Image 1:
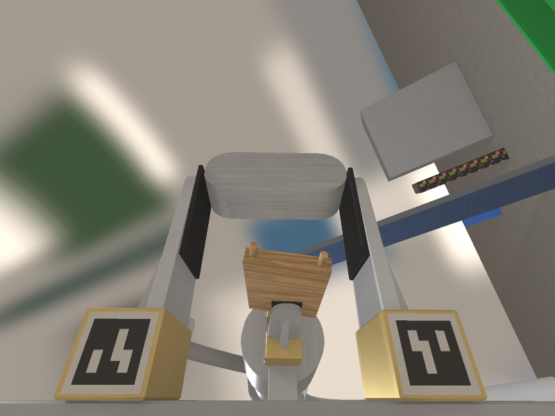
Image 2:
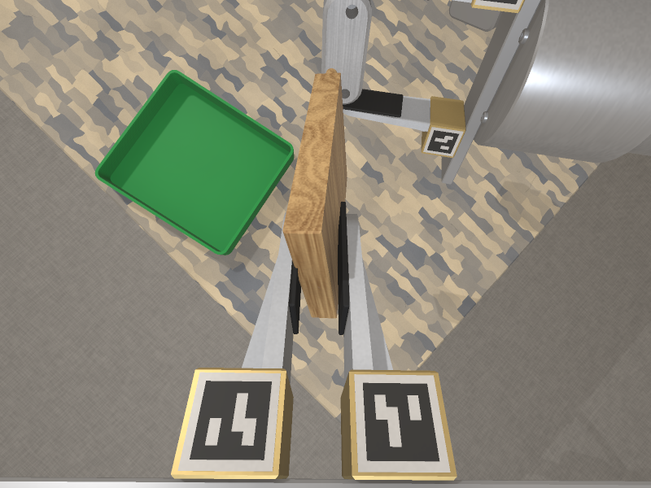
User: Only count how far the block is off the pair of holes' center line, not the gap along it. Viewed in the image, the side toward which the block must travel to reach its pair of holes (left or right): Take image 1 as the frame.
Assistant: Left
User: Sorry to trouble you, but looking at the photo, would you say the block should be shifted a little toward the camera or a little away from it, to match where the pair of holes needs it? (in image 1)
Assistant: toward
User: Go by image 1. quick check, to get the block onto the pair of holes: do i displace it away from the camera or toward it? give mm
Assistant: toward the camera, 5 mm
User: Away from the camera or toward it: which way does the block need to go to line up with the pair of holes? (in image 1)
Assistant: toward
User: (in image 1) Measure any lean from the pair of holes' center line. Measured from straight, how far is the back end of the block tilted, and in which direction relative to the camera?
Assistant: 4°, away from the camera
